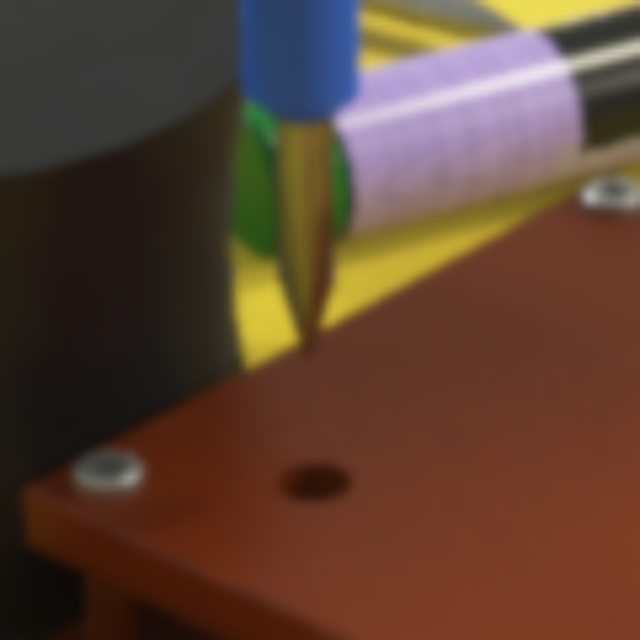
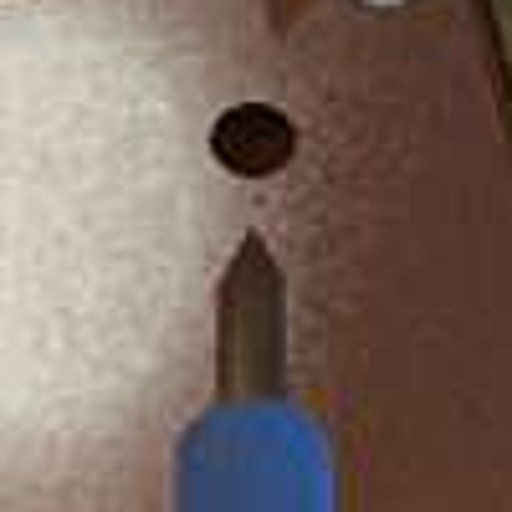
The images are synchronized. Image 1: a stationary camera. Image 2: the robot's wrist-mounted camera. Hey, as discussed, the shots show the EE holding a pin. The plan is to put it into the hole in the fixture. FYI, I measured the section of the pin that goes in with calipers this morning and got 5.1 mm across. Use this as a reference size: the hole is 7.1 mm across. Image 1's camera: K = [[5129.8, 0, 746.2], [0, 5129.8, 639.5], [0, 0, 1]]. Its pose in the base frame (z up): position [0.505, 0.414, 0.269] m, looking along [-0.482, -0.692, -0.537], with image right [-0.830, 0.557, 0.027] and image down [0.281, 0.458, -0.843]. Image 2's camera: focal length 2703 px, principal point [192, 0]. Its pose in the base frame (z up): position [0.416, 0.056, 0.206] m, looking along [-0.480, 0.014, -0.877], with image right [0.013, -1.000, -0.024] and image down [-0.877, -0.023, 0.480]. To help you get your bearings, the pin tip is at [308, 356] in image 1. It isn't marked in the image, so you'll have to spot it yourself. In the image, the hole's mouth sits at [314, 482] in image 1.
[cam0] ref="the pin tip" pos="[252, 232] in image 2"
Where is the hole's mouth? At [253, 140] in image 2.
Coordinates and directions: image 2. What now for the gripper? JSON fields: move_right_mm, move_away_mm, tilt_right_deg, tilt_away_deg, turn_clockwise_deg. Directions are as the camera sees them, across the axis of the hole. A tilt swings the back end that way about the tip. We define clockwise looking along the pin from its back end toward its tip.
{"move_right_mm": 0.0, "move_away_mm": 0.3, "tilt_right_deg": 0, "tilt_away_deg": 0, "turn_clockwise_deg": 0}
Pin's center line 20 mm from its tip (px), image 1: [304, 161]
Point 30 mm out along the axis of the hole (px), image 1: [308, 195]
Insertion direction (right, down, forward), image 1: [-0.03, 0.84, 0.54]
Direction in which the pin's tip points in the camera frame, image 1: [-0.03, 0.84, 0.53]
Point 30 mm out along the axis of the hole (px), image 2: [251, 368]
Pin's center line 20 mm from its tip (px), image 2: [252, 395]
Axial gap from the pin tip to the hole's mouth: 13.5 mm
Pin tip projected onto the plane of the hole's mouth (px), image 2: [253, 137]
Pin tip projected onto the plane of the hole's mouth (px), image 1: [311, 483]
